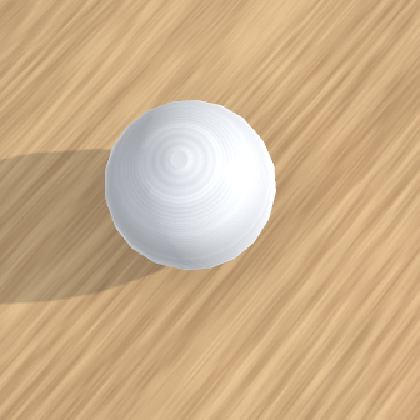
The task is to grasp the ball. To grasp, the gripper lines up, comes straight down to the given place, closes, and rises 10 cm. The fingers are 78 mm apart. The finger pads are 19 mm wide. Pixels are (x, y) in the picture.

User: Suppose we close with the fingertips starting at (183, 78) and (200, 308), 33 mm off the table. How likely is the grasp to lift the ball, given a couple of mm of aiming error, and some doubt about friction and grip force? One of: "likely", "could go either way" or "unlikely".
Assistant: likely
